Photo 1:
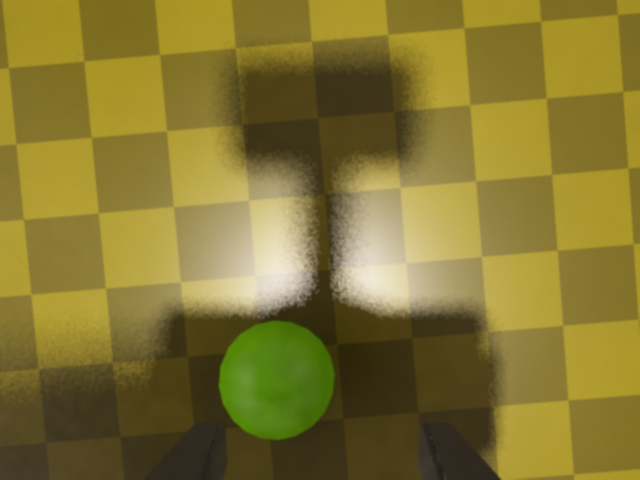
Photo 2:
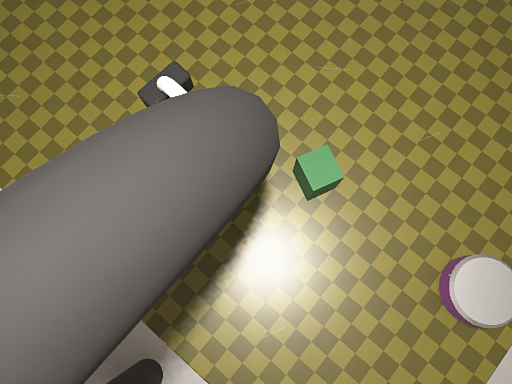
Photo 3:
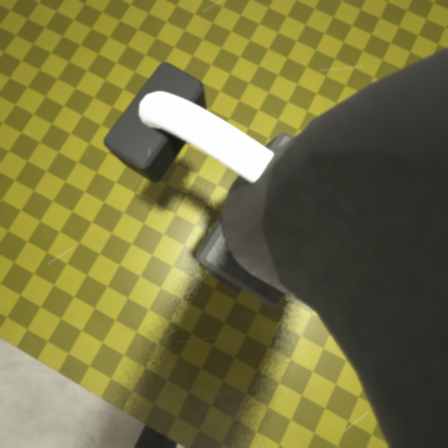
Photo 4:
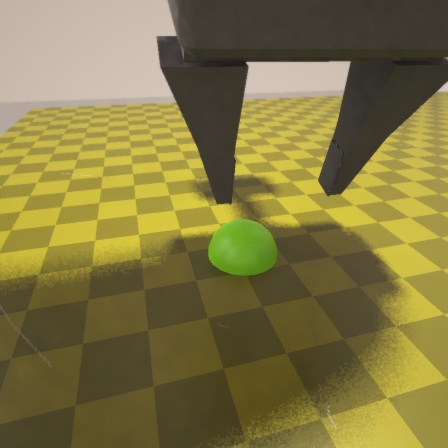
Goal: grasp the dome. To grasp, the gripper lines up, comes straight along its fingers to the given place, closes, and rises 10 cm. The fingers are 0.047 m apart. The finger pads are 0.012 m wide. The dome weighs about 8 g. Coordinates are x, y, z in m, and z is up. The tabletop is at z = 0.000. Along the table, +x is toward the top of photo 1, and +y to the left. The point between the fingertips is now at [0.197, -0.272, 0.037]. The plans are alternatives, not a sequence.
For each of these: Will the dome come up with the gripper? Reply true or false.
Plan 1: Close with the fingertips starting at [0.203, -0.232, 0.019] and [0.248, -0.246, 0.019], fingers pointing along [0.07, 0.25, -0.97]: false
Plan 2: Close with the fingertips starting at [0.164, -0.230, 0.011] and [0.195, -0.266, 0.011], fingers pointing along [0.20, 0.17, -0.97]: false
